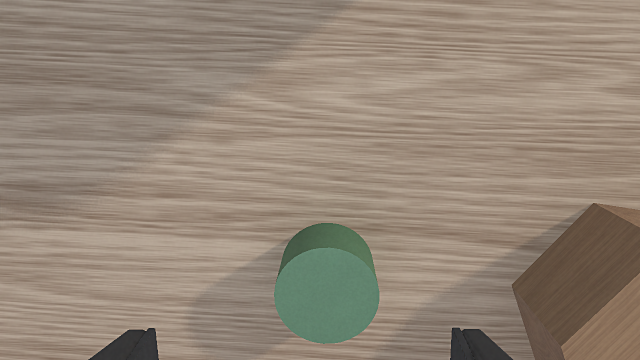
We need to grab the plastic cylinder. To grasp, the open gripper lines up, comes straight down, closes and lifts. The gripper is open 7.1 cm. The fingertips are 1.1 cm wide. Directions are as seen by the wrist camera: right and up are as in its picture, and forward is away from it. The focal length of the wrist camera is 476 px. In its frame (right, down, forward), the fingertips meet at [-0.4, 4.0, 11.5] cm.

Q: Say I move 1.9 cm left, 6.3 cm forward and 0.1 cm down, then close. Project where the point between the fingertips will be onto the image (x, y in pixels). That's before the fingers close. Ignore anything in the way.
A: [257, 290]

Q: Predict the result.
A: A finger hits the plastic cylinder on the way in.
